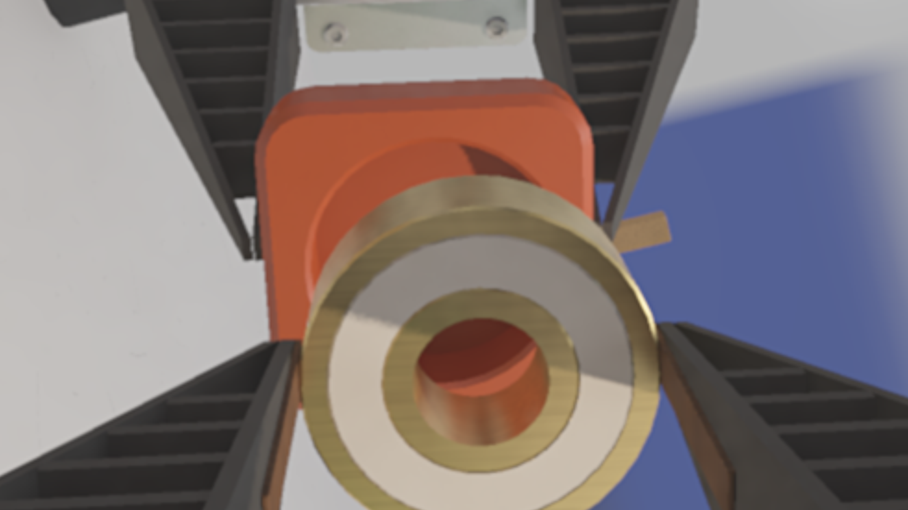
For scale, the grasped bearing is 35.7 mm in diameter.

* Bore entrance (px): [437, 267]
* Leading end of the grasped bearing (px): [474, 337]
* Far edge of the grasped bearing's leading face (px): [490, 487]
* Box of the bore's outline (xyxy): [310, 143, 562, 385]
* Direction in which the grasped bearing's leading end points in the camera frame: [-0.05, -0.29, 0.96]
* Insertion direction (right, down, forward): [-0.05, -0.29, 0.96]
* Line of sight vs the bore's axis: 17°
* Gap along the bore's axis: 47.7 mm
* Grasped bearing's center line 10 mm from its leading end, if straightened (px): [479, 370]
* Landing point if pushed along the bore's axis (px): [458, 223]

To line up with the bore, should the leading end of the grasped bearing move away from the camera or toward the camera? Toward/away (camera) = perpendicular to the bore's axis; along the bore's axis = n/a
Away

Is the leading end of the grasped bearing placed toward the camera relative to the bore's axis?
Yes
